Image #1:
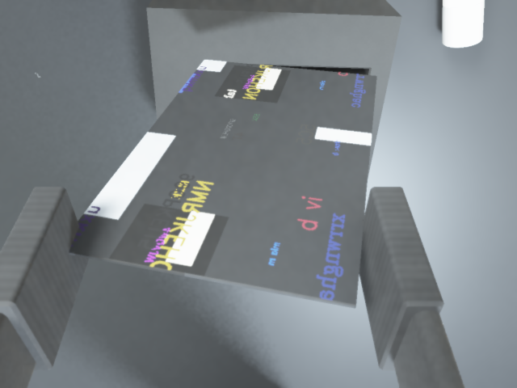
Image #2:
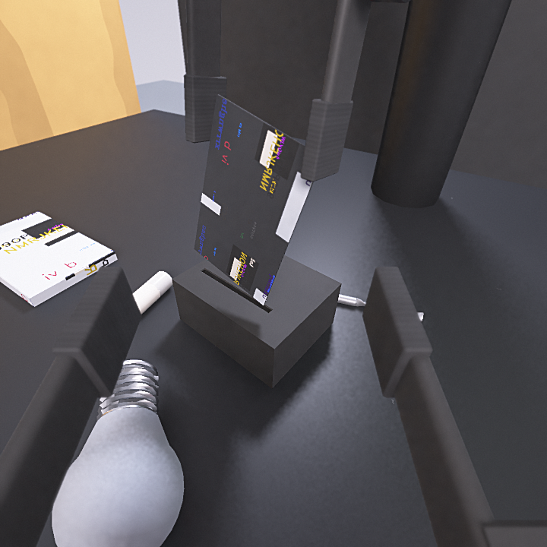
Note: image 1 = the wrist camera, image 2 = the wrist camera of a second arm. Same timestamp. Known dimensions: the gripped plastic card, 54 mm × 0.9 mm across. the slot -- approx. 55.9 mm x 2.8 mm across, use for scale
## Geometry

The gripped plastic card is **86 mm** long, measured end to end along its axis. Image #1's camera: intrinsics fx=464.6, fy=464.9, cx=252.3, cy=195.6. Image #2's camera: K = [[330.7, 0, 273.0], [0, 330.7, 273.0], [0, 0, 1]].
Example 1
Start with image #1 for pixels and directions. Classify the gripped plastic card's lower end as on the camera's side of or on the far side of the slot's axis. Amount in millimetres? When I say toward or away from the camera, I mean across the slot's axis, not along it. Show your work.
Image #1: tip at [287, 68], slot at [287, 70]
Image #2: tip at [227, 276], slot at [234, 288]
Let g be the gap along the axis, d the offset away from image #1's camera, and s the offset to the right in image #1
s ≈ 0.1 mm
In image #1 it looks -0.6 mm out along the axis: 0.35 g + 0.94 d = -0.6
In image #2 it looks 7.4 mm out along the axis: 0.75 g + 0.56 d + 0.36 s = 7.4
Solving: g = 14.3 mm, d = -5.9 mm
=> camera's side, 5.9 mm
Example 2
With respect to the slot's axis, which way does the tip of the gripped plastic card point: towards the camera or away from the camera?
towards
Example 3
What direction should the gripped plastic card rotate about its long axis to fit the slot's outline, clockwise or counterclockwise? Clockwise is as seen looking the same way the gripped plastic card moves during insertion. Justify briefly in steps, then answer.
Across its tip, its midline runs from [208, 61] to [372, 76]
Matched to the slot, that would run from [208, 58] to [371, 79]
So it's rolled about 2° counterclockwise
=> clockwise
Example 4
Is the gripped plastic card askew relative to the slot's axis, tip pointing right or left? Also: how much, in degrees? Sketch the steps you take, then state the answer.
Tip at [287, 68]
50 mm back along its center line: [248, 159]
If it were straight, that would be at [301, 148]
The difference has a component of 55.2 px left
At about 4.43 px/mm, that's 55.2 / 4.43 = 12.5 mm
Its tail end leans asin(12.5 / 50) = 14° that way, so its tip points right
=> right, 14°
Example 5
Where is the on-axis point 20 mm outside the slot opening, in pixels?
[291, 93]
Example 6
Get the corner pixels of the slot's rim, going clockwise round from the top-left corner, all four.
[206, 63], [369, 69], [368, 77], [206, 71]
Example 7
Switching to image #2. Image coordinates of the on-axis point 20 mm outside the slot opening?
[233, 262]
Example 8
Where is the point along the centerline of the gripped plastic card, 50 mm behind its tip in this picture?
[246, 201]
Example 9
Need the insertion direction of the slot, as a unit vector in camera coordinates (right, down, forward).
[-0.03, 0.77, 0.63]
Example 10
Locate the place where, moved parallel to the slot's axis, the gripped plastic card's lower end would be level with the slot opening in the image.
[229, 295]
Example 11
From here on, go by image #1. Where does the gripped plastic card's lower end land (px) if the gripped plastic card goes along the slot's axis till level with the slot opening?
[285, 53]
